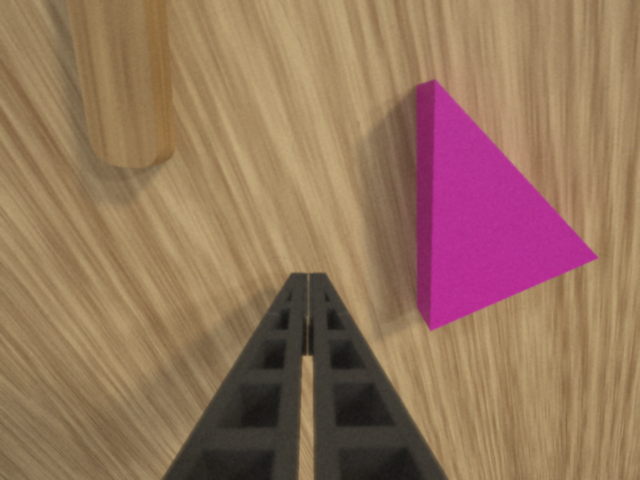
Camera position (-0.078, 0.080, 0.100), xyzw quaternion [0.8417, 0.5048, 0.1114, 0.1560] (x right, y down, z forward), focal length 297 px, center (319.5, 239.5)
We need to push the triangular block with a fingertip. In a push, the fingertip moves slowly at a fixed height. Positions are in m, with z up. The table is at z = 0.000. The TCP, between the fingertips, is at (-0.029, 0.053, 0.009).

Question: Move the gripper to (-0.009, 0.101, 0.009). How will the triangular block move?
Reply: It slides, and turns counterclockwise by about 20° (seen from above).

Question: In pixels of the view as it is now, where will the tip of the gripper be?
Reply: (455, 275)

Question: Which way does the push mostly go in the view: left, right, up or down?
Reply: right

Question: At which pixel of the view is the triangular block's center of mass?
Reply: (478, 229)

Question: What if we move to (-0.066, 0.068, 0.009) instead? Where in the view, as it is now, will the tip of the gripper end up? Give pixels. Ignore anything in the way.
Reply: (294, 175)
